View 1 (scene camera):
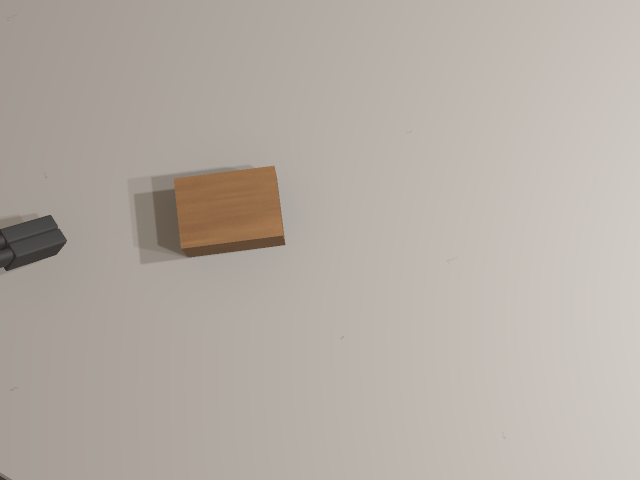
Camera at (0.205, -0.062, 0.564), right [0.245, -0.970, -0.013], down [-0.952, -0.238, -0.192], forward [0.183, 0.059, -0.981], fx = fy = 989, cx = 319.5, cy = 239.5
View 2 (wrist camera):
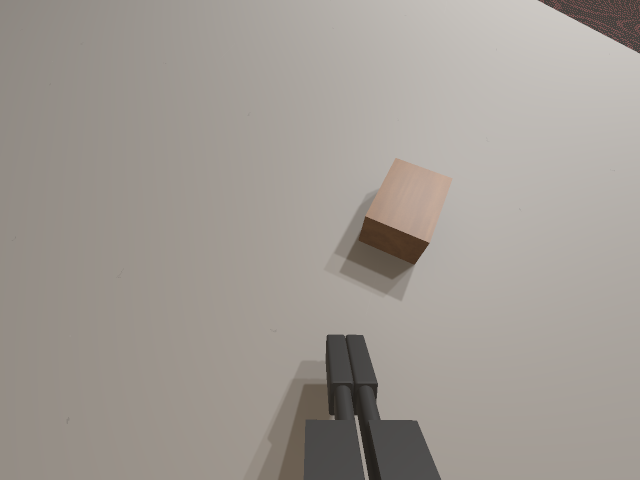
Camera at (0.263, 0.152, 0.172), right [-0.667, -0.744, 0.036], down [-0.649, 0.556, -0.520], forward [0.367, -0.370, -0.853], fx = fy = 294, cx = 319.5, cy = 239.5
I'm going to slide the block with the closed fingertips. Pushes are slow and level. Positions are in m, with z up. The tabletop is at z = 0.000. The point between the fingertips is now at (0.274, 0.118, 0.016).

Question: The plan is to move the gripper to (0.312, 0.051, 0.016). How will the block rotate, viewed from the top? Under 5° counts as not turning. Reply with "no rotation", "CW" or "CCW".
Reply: CW
